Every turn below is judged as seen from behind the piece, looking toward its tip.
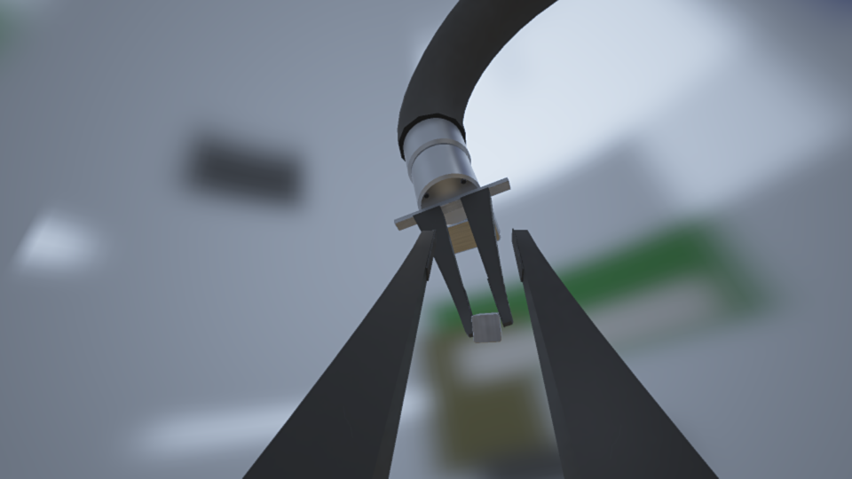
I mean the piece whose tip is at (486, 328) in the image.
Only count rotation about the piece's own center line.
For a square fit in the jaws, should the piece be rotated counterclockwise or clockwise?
clockwise

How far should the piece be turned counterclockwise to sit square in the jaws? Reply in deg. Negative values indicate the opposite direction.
-13
